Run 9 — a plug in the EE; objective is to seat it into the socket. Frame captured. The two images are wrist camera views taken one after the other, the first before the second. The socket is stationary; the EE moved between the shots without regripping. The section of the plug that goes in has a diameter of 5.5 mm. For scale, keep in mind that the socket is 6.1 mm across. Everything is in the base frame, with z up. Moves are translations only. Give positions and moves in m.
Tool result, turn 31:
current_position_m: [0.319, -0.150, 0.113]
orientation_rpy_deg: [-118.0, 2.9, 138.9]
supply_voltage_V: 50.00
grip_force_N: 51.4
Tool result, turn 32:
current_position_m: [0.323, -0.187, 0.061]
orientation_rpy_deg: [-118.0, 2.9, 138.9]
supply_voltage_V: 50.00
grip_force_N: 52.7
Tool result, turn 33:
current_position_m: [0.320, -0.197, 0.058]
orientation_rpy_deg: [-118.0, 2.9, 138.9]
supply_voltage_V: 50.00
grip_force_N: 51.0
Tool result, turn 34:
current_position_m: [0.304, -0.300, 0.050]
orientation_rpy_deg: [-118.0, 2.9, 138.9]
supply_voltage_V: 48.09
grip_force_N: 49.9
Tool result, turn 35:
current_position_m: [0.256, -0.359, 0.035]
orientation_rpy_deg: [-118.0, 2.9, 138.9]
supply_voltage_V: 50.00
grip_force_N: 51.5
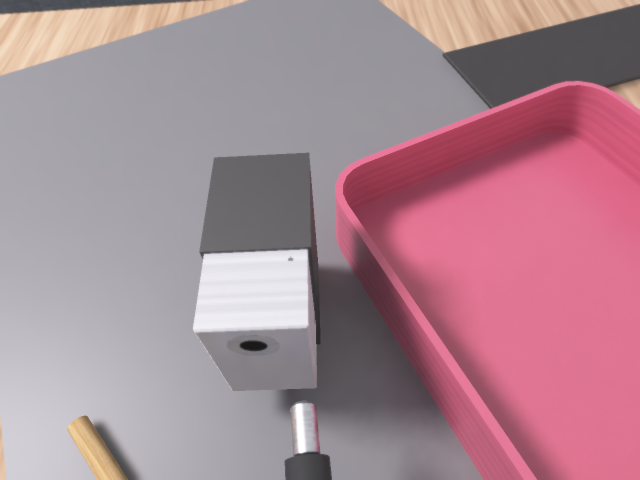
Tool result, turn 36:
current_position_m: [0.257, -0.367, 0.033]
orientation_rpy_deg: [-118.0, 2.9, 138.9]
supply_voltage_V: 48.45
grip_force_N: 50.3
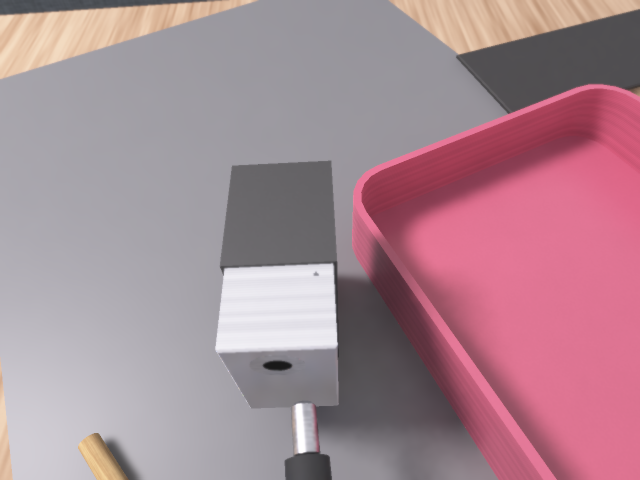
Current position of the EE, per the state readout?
[0.257, -0.367, 0.033]

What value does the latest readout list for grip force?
50.3 N
